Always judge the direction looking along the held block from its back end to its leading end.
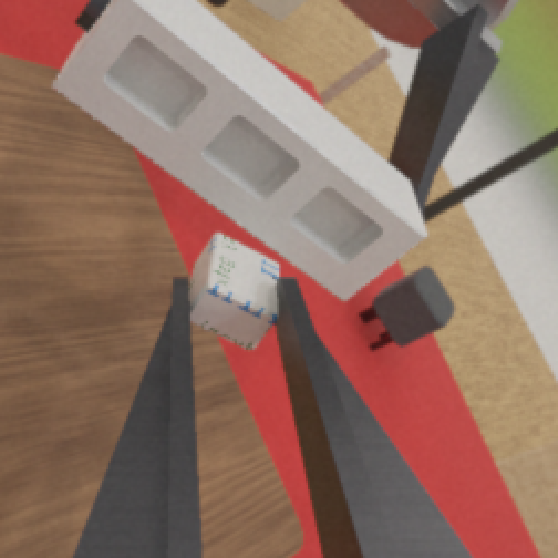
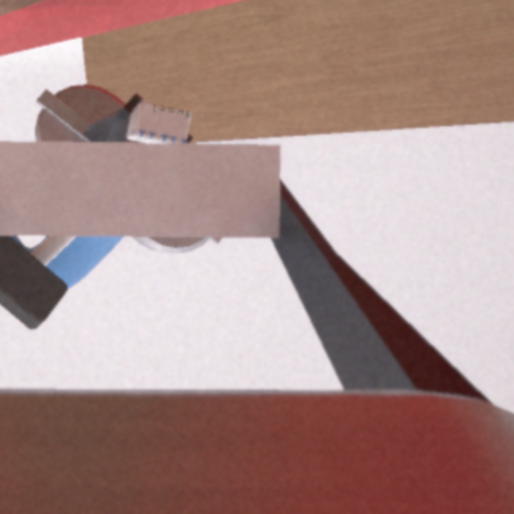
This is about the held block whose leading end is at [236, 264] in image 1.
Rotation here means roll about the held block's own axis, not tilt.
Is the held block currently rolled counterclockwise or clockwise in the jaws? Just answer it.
clockwise
